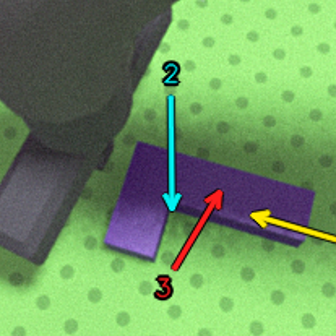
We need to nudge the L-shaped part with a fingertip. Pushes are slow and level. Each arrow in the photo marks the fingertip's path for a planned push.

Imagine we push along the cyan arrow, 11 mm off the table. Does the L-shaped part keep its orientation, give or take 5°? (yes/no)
no
